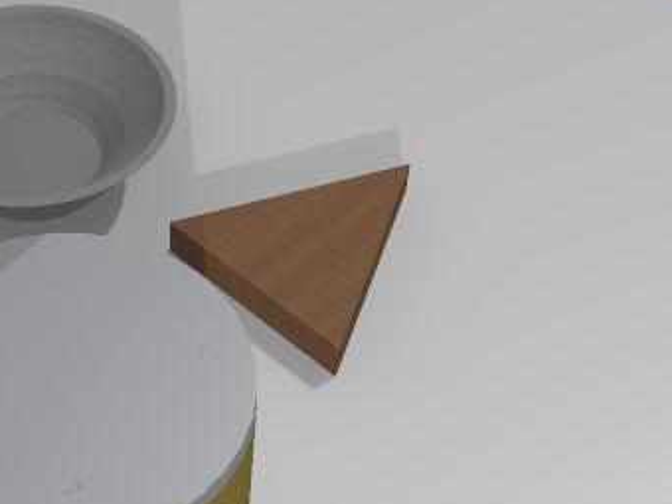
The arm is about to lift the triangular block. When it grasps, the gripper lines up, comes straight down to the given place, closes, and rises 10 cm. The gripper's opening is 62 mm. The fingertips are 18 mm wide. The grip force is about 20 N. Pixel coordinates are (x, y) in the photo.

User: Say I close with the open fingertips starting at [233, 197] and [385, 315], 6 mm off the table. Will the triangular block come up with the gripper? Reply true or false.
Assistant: true
